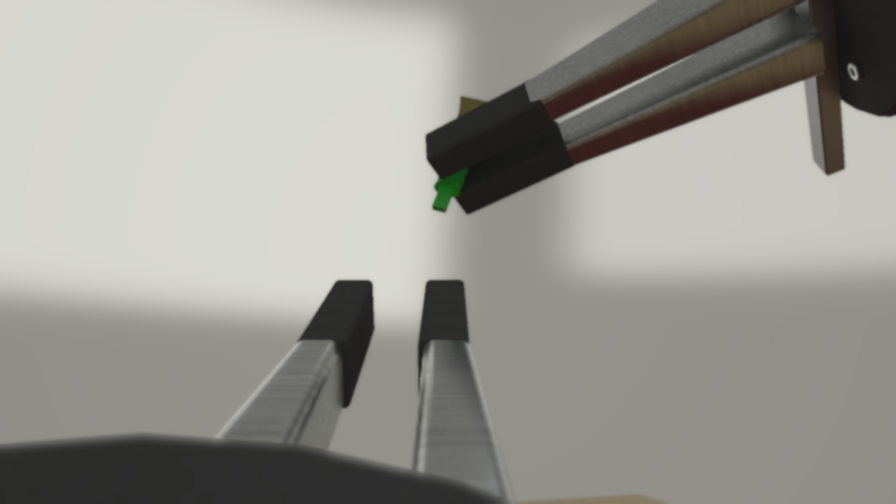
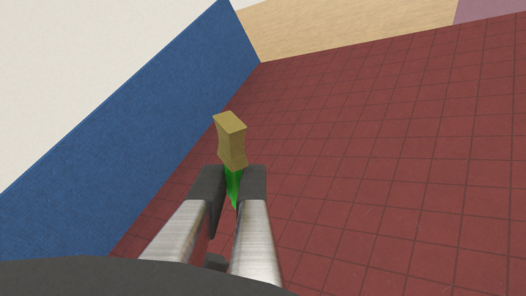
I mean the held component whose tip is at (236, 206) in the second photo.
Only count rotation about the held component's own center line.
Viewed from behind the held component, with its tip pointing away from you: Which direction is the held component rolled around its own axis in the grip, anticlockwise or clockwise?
anticlockwise

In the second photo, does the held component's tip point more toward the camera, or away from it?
away

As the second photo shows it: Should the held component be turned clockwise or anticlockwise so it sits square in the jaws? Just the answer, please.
clockwise

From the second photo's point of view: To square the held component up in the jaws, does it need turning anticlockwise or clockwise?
clockwise

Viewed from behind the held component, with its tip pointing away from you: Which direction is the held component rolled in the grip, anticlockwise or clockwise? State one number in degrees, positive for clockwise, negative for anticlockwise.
-32
